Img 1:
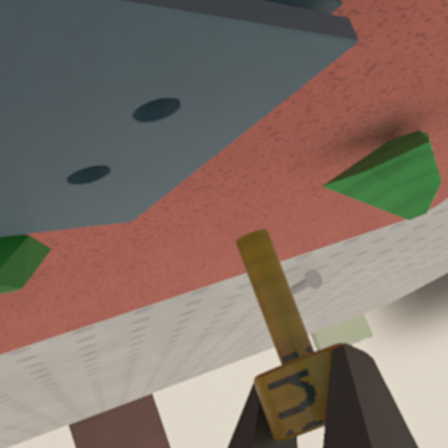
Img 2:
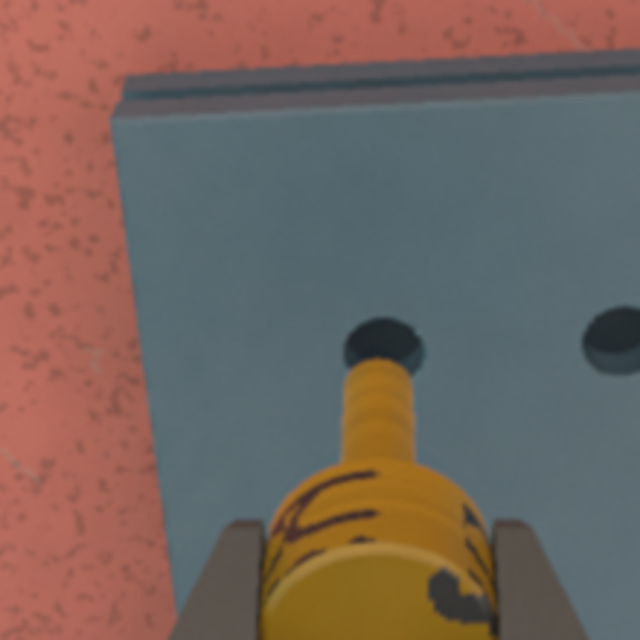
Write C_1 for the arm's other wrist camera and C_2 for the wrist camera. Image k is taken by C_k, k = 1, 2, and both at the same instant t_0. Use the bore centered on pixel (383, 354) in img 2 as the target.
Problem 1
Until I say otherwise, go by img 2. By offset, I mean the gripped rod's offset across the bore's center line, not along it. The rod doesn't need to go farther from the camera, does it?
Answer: Yes, it does.
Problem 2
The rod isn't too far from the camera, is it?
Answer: No, it isn't.
